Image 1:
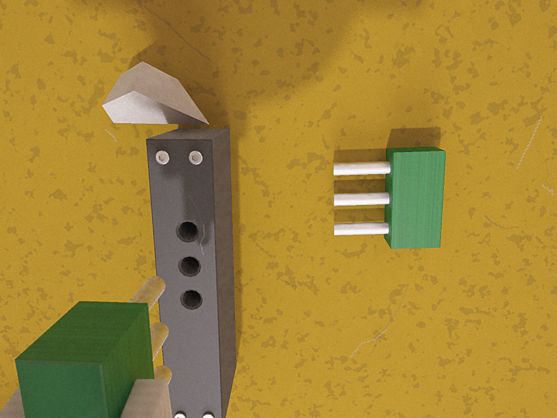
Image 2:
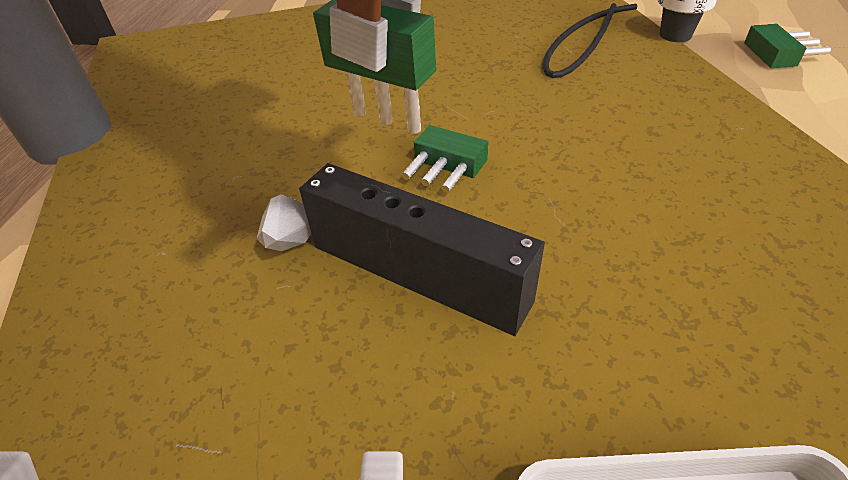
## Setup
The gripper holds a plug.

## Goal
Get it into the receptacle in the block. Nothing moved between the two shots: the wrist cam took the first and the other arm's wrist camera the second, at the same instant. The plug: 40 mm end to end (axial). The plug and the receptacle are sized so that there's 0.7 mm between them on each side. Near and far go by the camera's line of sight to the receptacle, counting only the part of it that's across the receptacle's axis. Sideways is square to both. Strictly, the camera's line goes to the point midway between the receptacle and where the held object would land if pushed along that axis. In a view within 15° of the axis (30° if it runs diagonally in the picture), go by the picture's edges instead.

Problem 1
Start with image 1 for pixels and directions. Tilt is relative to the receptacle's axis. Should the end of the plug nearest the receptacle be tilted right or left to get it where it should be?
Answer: left
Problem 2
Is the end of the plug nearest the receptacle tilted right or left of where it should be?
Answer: right
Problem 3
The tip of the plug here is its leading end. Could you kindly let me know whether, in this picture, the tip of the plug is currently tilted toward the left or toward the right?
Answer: The tip is tilted toward the right.
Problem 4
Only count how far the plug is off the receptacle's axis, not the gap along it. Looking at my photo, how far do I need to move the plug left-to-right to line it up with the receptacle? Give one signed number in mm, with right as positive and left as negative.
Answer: -1.7 mm
